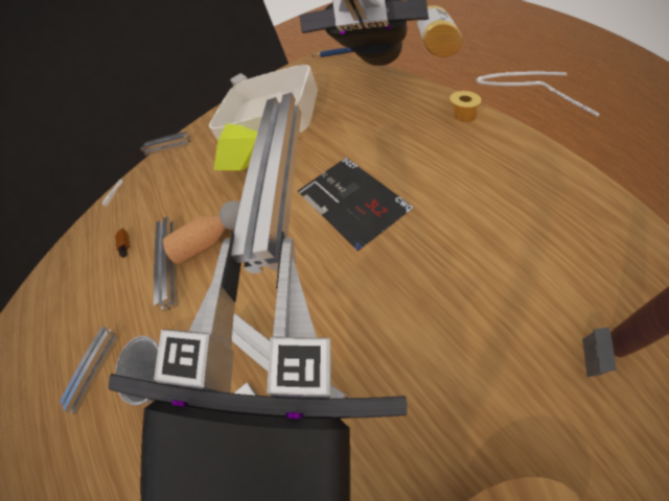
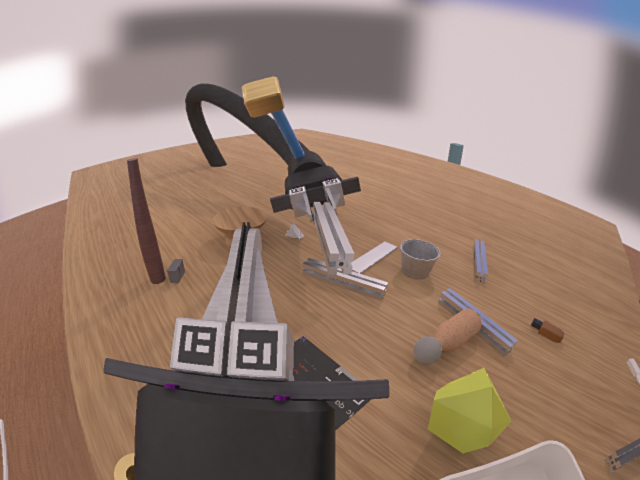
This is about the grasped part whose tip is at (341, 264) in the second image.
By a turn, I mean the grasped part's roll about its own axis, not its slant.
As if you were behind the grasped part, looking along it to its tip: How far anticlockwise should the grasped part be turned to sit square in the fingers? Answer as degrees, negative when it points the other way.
-16

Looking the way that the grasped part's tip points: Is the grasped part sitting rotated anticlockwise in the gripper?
yes

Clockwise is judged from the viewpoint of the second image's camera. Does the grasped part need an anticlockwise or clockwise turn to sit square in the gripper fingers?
anticlockwise

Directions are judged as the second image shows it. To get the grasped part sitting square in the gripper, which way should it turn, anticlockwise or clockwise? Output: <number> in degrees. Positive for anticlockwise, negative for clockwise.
+16
